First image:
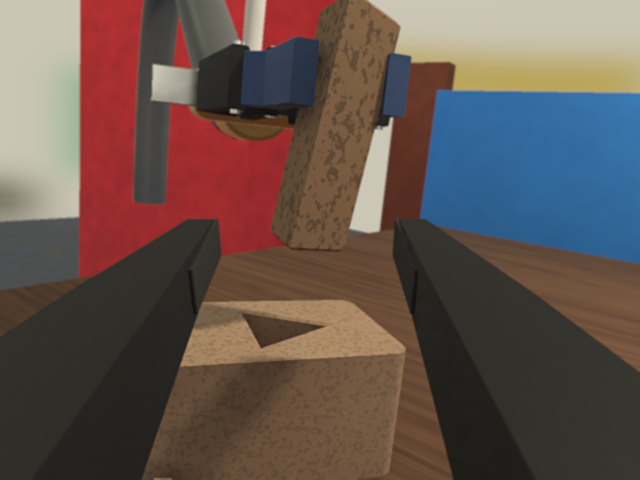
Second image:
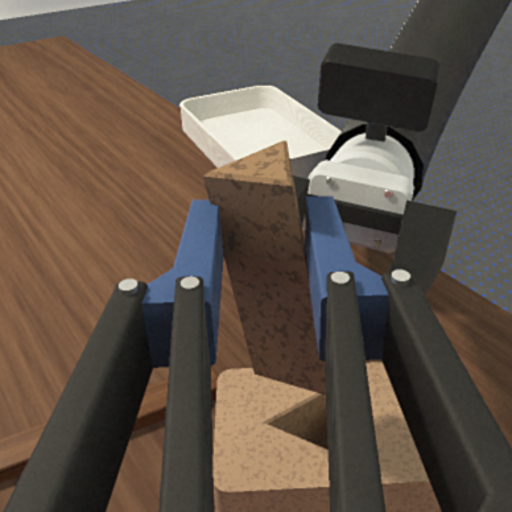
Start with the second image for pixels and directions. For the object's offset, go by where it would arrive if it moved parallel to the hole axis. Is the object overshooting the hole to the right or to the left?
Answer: left

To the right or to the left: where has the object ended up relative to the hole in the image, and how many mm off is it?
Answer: To the left, 6.8 mm

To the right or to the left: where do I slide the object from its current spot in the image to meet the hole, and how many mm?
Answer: To the right, 6.8 mm

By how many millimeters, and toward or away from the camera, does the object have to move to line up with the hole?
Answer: 3.2 mm away from the camera.

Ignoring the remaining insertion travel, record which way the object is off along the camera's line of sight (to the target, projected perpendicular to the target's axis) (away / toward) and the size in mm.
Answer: Toward, 3.2 mm

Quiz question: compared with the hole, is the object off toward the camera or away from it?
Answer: Toward it

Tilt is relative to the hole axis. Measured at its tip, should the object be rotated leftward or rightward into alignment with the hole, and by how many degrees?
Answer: Leftward, 8.6°
